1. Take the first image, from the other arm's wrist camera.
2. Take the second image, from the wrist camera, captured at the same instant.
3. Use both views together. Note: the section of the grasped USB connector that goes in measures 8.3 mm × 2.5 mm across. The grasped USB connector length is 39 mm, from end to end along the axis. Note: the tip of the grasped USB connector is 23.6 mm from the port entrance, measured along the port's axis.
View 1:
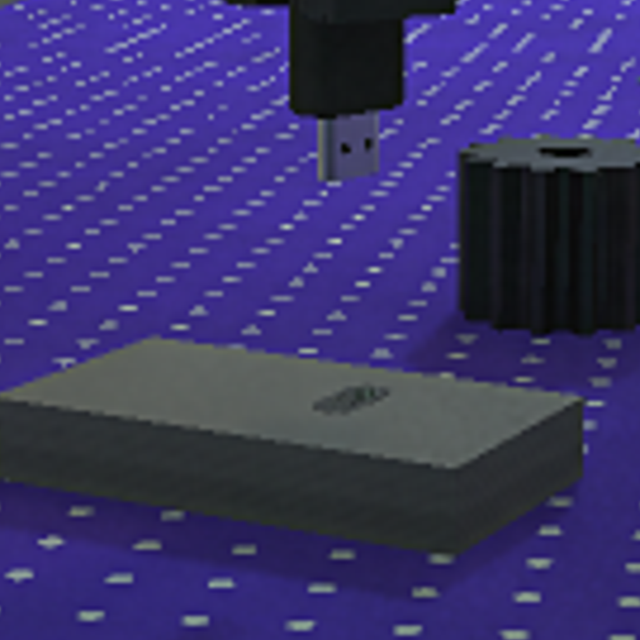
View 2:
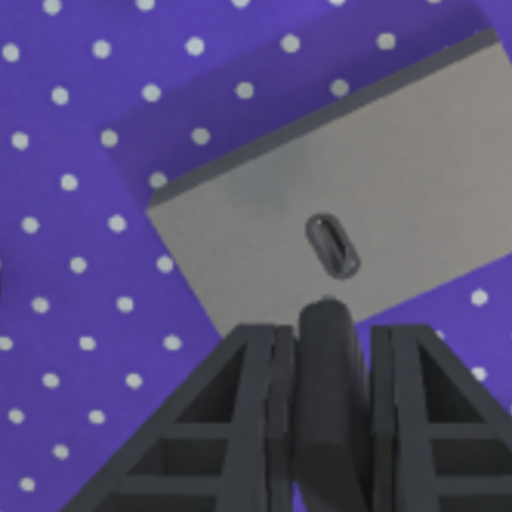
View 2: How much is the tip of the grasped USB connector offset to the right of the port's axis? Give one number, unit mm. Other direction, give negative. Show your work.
Tip at (335, 321), port at (332, 246)
Gap along the axis ≈ 23.6 mm
Pushed straight in, it lands at (336, 246)
Its miss has a component of 4.1 px to the right
Scale that way ≈ 7.03 px/mm
Offset = 4.1 / 7.03 = 0.6 mm
So: 0.6

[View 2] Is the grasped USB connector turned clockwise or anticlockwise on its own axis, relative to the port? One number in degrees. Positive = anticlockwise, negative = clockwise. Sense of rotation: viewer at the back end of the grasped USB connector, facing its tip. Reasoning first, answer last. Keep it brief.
Across its tip, its midline runs from (325, 323) to (344, 319)
Matched to the port, that would run from (326, 325) to (344, 317)
So it's rolled about 11° clockwise
So: -11

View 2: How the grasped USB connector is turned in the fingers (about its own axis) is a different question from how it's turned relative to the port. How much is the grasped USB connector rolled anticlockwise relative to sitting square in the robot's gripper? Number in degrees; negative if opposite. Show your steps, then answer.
Across its tip, its midline runs from (325, 323) to (344, 319)
Square in the fingers, that would run from (325, 321) to (345, 321)
So it's rolled about 15° anticlockwise
So: 15

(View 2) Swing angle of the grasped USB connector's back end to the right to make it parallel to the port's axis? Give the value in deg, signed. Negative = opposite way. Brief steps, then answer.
Tip at (335, 321)
30 mm back along its center line: (332, 449)
If it were straight, that would be at (332, 449)
The difference has a component of 0.0 px to the right
At about 9.52 px/mm, that's 0.0 / 9.52 = 0.0 mm
Its back end leans asin(0.0 / 30) = 0° that way
So: 0
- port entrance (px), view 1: (351, 399)
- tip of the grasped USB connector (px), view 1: (348, 176)
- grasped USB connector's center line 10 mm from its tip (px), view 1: (347, 80)
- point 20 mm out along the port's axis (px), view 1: (350, 211)
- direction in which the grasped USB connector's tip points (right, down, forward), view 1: [-0.02, 0.98, 0.20]
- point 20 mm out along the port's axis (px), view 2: (331, 308)
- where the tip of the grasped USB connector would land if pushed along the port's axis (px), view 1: (349, 397)
